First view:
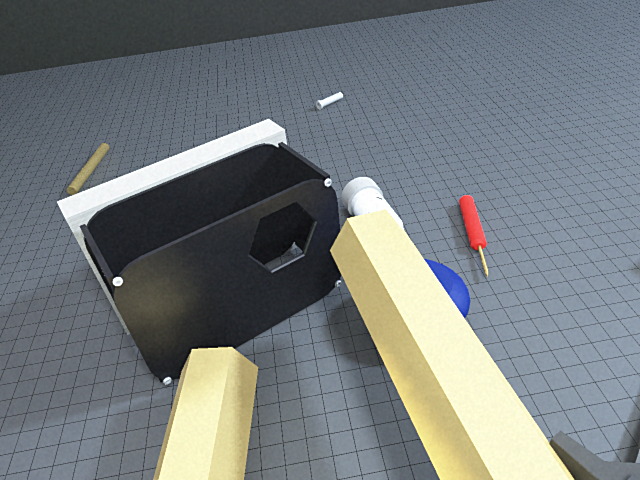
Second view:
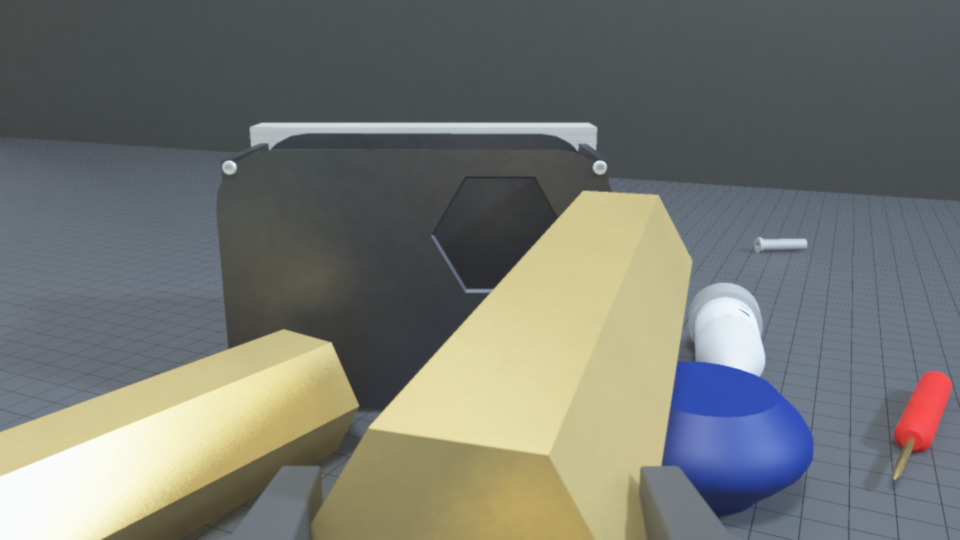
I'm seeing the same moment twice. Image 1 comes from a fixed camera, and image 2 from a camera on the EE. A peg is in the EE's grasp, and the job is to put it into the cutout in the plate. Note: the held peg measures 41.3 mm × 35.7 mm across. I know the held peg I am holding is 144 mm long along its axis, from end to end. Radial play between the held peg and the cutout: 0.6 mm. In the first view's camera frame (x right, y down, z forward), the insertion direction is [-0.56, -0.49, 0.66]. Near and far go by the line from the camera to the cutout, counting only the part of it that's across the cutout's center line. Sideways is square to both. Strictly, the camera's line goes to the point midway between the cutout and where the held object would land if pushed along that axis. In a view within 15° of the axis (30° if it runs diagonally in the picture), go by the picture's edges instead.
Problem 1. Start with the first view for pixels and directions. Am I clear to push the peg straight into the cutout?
No. Swing the peg's tail end 16° toward the top of the picture and 8° further from the camera, pivoting on its tip. Move the peg 28.2 mm toward the bottom of the picture and 15.1 mm nearer to the camera. Then guide it straight in.
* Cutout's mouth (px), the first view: (283, 238)
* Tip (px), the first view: (367, 240)
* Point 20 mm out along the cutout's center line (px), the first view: (303, 257)
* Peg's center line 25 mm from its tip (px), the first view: (385, 272)
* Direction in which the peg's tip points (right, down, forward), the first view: [-0.29, -0.62, 0.73]
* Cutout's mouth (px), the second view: (499, 235)
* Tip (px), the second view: (617, 255)
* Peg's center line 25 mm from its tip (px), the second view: (604, 280)
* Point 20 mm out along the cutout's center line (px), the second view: (502, 250)
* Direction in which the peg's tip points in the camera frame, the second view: [0.29, -0.28, 0.92]
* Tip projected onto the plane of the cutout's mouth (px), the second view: (598, 230)
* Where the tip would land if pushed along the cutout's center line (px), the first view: (331, 211)
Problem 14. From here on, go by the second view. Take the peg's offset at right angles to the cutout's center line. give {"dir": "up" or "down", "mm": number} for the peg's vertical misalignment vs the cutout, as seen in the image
{"dir": "up", "mm": 1.7}
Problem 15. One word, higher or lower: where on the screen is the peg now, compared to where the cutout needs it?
higher
